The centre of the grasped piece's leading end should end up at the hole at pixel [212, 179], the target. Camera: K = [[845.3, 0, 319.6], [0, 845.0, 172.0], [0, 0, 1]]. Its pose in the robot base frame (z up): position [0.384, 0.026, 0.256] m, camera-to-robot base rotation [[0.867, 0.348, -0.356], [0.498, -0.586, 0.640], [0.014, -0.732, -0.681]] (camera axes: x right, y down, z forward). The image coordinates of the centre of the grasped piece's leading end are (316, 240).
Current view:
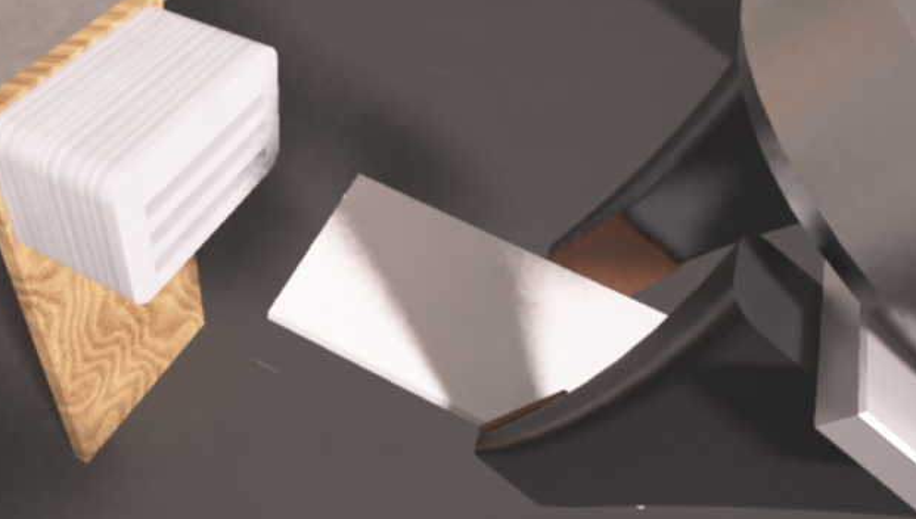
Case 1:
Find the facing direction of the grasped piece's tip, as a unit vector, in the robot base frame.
[-0.99, -0.07, 0.15]

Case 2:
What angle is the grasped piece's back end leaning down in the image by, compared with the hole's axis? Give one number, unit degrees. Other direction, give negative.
2

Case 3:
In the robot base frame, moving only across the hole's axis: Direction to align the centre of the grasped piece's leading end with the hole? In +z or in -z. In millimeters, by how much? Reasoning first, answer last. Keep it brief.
Move down in the image ≈ -3.3 mm, along [0.00, -0.78, -0.63]
Move away from the camera ≈ 4.9 mm, along [0.00, 0.63, -0.78]
z: -3.3 × -0.63 + 4.9 × -0.78 = -1.7 mm
Answer: 1.7 mm -z

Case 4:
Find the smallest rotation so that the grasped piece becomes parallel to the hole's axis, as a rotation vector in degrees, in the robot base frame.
[0, -9, -4]

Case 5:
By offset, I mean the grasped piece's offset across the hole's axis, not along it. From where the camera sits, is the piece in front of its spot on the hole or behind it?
in front

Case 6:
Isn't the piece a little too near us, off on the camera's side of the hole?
Yes

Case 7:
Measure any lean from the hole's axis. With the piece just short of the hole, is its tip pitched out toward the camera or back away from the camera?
Out toward the camera

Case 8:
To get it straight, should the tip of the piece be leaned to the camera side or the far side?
Lean it 10° to the far side.

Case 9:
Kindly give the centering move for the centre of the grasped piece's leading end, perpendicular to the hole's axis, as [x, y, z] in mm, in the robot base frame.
[0.0, 5.7, -1.8]

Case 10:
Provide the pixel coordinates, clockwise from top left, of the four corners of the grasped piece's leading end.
(358, 173), (356, 180), (267, 317), (268, 311)

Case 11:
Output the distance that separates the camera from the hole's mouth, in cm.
20.3 cm

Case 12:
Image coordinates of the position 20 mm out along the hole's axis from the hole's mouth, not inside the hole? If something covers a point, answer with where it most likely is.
(283, 210)

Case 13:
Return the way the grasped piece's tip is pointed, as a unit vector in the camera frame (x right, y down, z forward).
[-0.89, -0.41, 0.20]

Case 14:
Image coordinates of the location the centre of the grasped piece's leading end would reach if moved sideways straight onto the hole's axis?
(328, 229)

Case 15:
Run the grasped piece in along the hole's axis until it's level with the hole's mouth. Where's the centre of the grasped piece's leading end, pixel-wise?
(197, 188)

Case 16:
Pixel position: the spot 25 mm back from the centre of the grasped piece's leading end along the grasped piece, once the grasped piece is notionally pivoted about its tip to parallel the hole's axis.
(420, 285)

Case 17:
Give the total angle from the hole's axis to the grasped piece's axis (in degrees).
10
